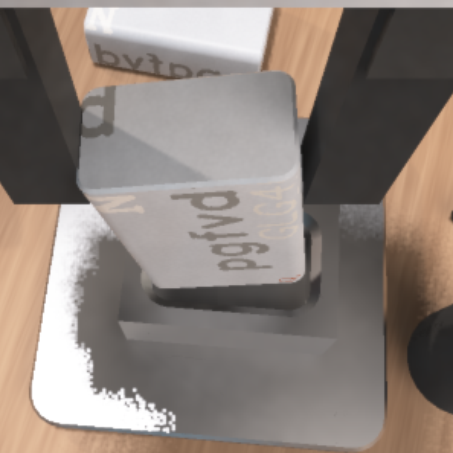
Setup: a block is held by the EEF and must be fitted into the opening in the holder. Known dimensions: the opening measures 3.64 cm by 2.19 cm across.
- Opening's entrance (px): x=232, y=256
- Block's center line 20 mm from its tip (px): x=213, y=209
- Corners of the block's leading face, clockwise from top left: x=155, y=213, x=298, y=204, x=303, y=280, x=153, y=287
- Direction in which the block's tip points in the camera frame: [0.16, 0.33, 0.93]
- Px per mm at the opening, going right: 4.4
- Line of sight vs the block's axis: 21°
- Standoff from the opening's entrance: 0.9 cm
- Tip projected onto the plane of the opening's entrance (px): x=224, y=258

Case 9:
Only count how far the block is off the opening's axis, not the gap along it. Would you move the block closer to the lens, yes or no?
No

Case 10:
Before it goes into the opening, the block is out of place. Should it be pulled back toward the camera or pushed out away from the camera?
Pushed out

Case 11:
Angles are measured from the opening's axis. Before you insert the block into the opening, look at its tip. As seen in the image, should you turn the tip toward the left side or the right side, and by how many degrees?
The left side, 10 degrees

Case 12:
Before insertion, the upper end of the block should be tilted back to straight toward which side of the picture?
Right

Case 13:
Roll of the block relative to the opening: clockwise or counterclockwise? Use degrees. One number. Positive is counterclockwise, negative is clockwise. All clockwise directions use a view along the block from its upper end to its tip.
5

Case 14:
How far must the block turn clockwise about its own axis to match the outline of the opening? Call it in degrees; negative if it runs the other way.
5
